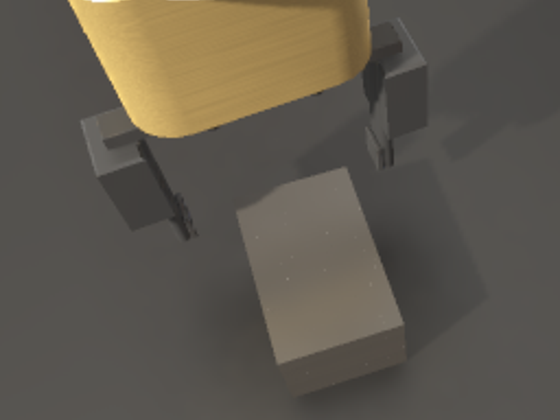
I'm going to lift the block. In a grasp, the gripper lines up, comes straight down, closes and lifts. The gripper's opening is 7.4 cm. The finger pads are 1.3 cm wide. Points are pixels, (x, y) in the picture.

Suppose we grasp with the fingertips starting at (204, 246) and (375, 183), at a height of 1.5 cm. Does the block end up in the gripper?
Yes
